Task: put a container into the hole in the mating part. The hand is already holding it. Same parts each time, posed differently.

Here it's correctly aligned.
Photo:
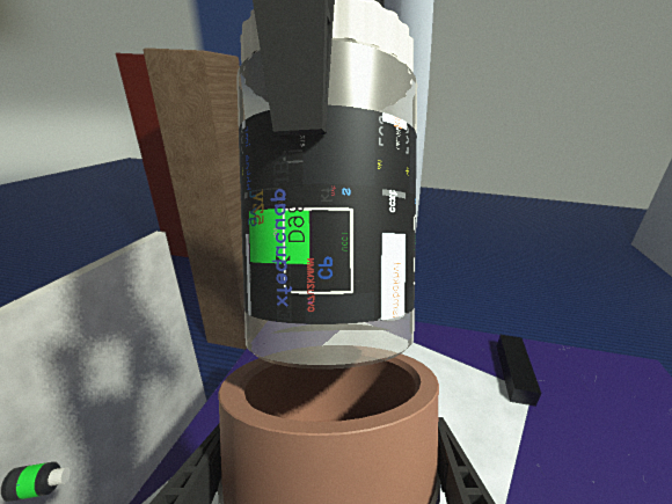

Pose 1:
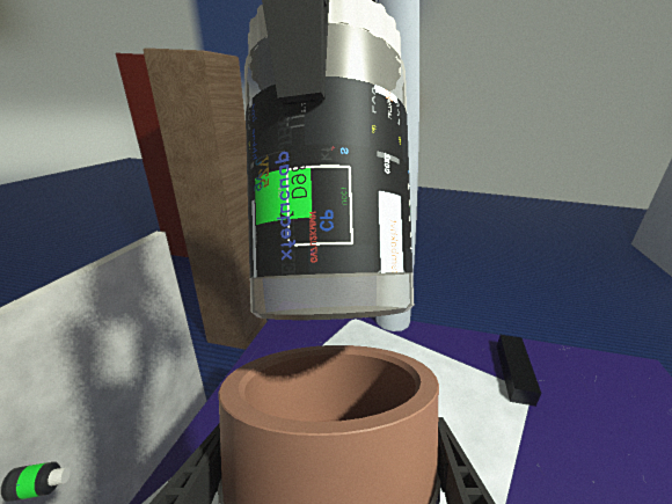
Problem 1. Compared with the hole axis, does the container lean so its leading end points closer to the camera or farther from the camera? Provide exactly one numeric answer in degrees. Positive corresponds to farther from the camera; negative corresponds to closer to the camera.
-6.7
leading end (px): (334, 311)

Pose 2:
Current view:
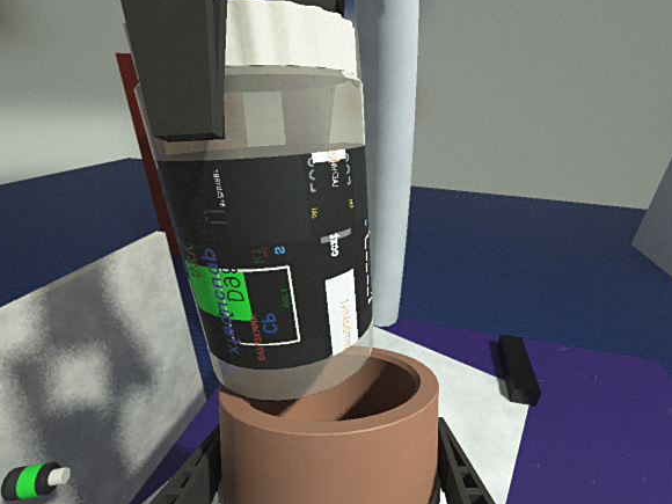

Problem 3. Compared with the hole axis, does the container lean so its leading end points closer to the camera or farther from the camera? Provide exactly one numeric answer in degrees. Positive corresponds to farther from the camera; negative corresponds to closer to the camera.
18.1
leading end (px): (296, 346)

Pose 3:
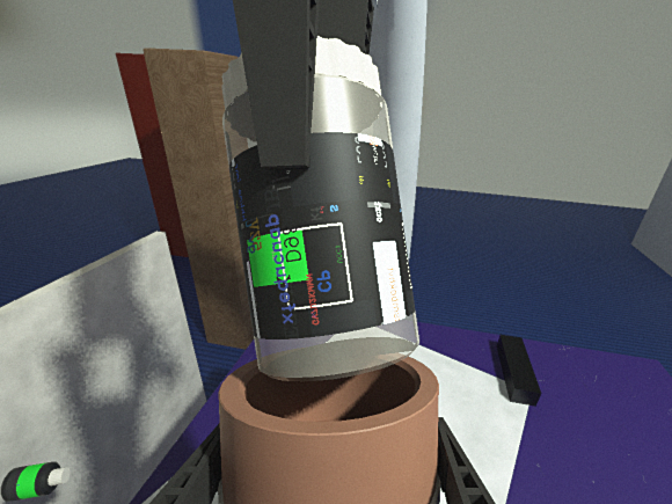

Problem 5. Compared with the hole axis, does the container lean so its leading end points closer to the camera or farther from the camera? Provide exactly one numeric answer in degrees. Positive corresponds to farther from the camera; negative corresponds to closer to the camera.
-4.9
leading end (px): (340, 354)
